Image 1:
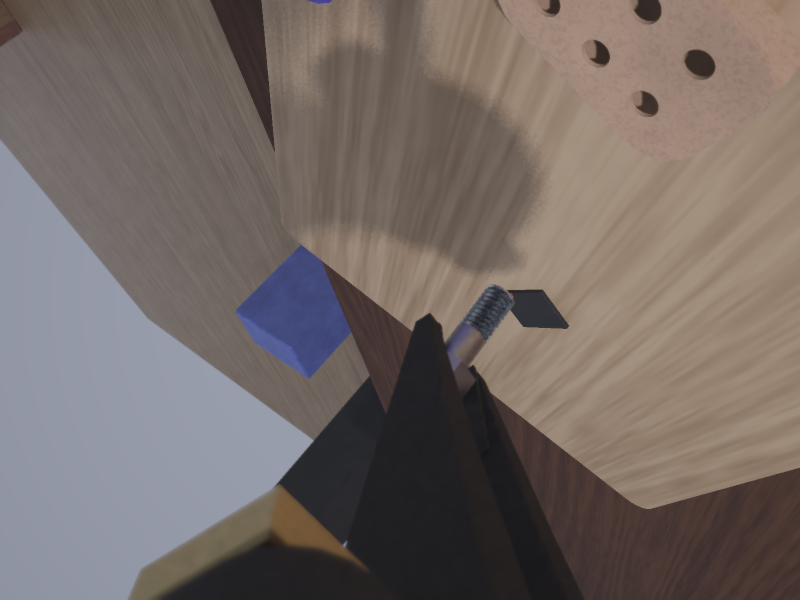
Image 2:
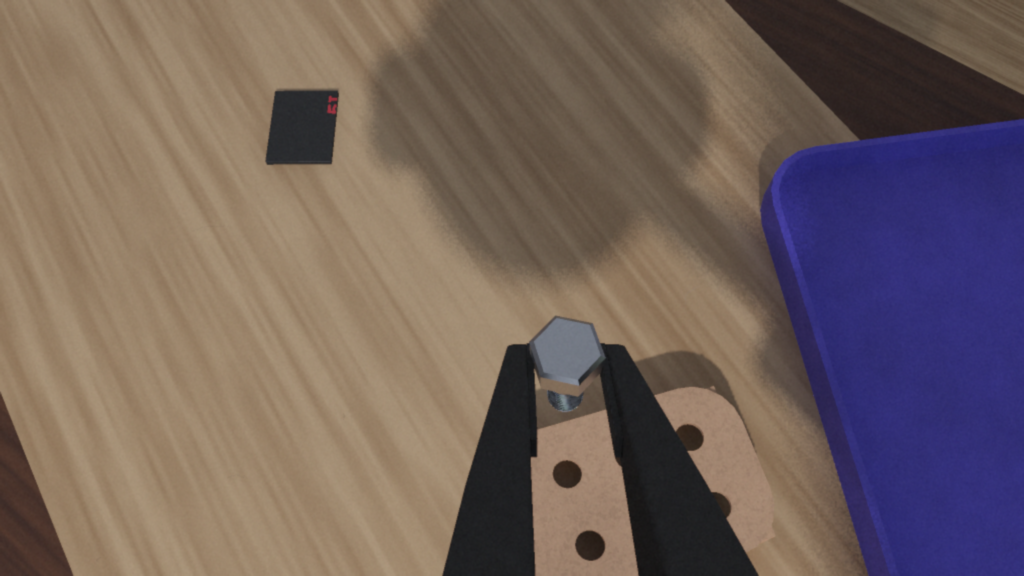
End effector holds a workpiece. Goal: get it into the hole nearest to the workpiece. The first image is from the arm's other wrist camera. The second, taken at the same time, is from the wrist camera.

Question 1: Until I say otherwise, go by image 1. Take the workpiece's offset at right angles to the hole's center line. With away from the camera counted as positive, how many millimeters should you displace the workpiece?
-4 mm
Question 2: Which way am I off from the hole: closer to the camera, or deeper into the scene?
Deeper into the scene.
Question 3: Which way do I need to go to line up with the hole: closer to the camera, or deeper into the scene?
Closer to the camera.
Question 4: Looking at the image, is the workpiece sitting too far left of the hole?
No
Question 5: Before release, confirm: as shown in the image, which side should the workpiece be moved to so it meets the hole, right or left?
Left
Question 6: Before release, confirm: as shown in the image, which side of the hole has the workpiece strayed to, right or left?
Right
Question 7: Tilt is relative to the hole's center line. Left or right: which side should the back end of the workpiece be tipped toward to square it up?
Left
